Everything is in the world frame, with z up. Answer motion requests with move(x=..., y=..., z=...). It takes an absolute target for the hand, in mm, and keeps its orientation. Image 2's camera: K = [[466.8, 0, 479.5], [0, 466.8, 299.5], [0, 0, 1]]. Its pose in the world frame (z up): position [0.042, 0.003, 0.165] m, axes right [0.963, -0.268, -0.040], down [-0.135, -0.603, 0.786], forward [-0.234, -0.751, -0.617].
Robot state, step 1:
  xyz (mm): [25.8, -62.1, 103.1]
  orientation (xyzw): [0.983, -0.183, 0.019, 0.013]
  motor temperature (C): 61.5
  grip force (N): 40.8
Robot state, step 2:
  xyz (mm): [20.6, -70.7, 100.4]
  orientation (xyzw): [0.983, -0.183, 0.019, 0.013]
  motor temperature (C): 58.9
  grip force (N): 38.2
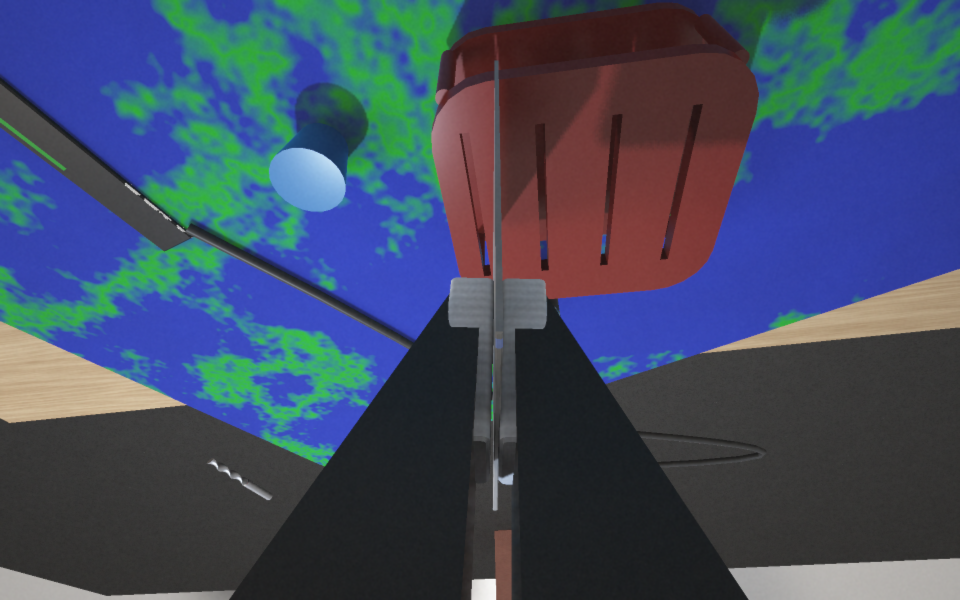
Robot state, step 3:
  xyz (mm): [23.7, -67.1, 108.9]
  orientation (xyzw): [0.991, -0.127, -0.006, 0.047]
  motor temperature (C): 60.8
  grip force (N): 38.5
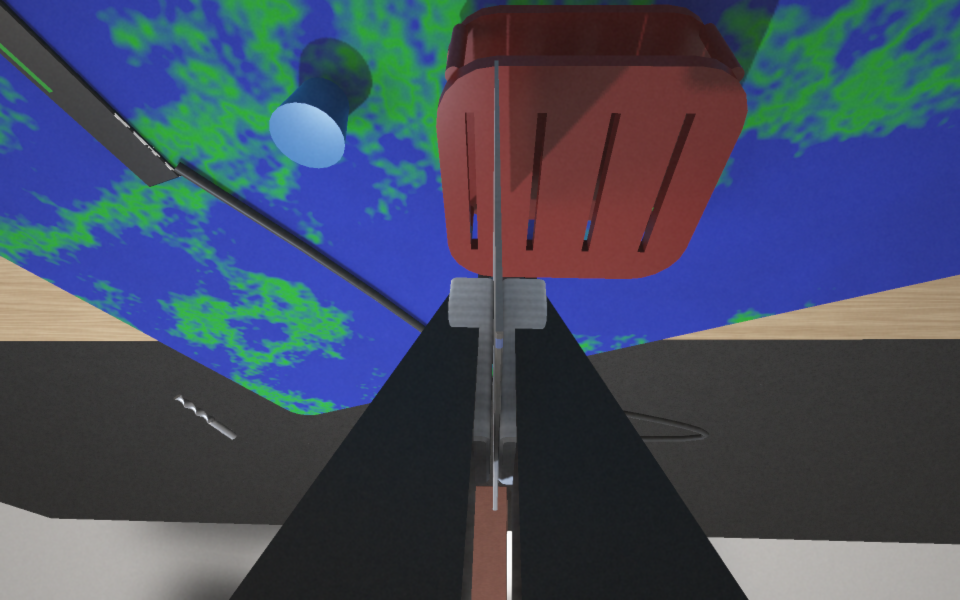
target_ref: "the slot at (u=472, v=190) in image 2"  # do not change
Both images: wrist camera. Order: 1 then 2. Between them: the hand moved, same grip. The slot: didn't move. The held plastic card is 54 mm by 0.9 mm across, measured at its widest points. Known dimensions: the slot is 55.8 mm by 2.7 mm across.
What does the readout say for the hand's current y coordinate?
-67.1 mm
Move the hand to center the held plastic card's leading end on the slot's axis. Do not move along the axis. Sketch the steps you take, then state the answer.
Now at [23.7, -67.1, 108.9]
Move by [-12.5, -17.4, 0.0]
x: 23.7 - 12.5 = 11.2
y: -67.1 - 17.4 = -84.5
z: 108.9 + 0.0 = 108.9
Answer: move(x=11.2, y=-84.5, z=108.9)
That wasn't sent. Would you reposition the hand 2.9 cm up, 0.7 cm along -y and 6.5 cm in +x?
move(x=88.7, y=-74.1, z=137.9)
